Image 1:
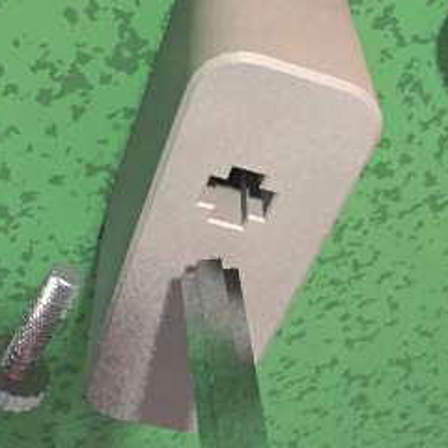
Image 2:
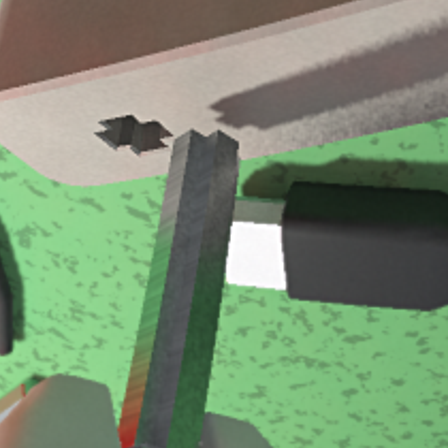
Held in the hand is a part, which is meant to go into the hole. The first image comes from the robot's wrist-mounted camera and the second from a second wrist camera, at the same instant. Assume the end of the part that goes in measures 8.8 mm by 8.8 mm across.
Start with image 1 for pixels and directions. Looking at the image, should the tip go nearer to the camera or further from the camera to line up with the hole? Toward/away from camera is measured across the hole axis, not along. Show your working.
Image 1: tip at [209, 277], hole at [237, 199]
Image 2: tip at [207, 148], hole at [135, 136]
Let g be the gap along the axis, d the offset away from image 1's camera, and s the offset to the right in image 1
s ≈ -4.4 mm
In image 1 it looks 11.8 mm out along the axis: 0.6 g + 0.8 d + 0.02 s = 11.8
In image 2 it looks 0.0 mm out along the axis: 0.88 g - 0.41 d - 0.25 s = 0.0
Solving: g = 4.2 mm, d = 11.7 mm
Answer: nearer
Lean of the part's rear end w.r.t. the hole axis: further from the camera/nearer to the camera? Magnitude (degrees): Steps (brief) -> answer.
If it were straight, the part would be seen about 42° from end-on
It's seen about 48° from end-on
Its rear end leans 48 - 42 = 6° further from the camera, so its tip points nearer to the camera
Answer: 6 degrees further
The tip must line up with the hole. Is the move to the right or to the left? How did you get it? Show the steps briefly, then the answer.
Tip at [209, 277], hole at [237, 199]
Gap along the axis ≈ 4.2 mm
Pushed straight in, it lands at [209, 260]
Its miss has a component of 29.3 px to the left
Scale that way ≈ 6.63 px/mm
Offset = 29.3 / 6.63 = 4.4 mm
Answer: right
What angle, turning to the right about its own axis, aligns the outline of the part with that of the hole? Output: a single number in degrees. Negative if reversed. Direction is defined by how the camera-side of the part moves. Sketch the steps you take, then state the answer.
Across its tip, its midline runs from [180, 280] to [237, 274]
Matched to the hole, that would run from [181, 273] to [236, 281]
So it's rolled about 20° to the left
Answer: 20
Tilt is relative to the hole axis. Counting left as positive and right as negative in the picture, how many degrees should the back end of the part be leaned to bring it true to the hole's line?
6°
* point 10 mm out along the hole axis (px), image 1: [239, 242]
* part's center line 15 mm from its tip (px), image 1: [220, 356]
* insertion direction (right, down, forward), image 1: [-0.03, -0.72, 0.70]
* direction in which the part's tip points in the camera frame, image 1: [-0.13, -0.78, 0.61]
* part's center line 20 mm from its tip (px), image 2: [187, 273]
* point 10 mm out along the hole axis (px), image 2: [124, 197]
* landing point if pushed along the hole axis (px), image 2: [211, 121]
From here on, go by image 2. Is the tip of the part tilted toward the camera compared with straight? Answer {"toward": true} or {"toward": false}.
{"toward": false}
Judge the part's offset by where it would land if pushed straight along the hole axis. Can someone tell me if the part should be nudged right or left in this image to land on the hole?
It should be nudged left.
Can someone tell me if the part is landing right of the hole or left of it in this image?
It's landing right of it.
